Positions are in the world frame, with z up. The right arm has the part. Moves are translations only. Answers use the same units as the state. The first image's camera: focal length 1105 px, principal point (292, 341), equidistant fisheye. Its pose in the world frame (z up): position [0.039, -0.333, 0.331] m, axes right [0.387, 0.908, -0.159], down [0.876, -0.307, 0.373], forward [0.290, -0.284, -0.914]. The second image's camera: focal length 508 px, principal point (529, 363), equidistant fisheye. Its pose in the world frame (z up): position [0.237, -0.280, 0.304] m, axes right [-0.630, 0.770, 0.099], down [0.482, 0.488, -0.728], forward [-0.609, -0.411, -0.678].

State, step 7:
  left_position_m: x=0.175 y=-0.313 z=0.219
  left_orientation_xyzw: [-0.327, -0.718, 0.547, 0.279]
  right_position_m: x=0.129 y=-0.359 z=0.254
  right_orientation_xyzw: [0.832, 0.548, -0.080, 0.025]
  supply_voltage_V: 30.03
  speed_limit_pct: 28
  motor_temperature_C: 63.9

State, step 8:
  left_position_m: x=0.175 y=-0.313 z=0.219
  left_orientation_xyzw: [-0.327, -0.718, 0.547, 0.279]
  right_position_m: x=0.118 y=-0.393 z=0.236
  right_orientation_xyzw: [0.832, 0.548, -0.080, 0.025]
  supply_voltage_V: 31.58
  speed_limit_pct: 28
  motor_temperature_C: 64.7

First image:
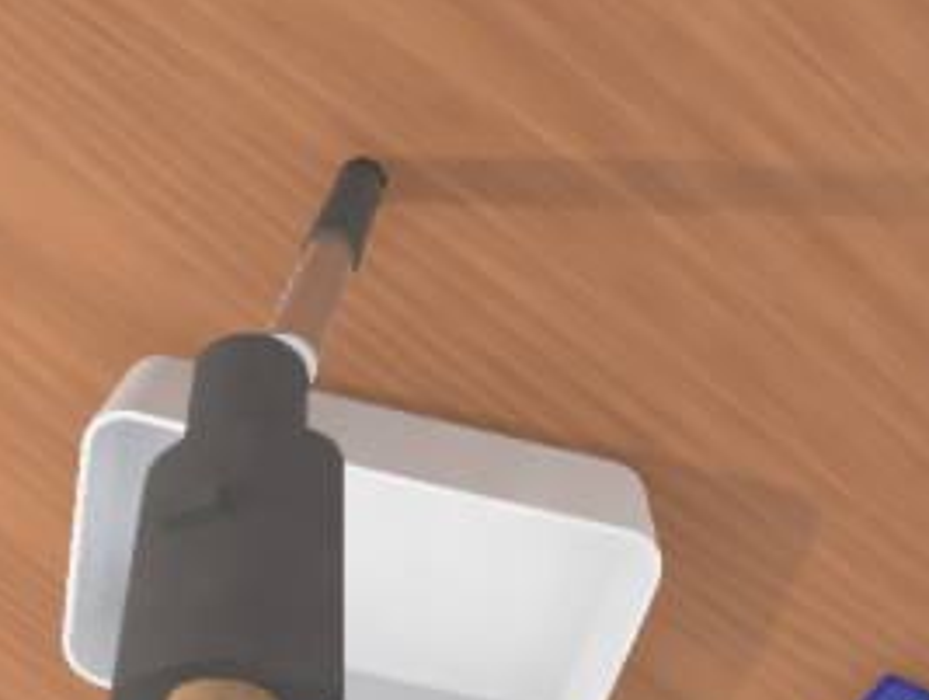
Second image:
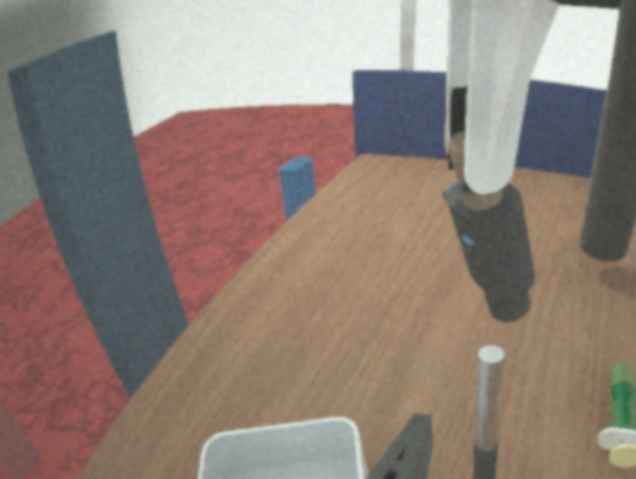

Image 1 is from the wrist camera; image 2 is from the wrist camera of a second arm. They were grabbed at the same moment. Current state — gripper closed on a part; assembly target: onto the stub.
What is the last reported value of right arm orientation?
[0.832, 0.548, -0.080, 0.025]

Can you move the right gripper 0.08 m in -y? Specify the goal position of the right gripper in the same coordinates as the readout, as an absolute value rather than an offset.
x=0.118 y=-0.473 z=0.236

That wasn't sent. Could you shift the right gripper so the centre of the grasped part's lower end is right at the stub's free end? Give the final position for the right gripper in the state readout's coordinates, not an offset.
x=0.126 y=-0.395 z=0.211
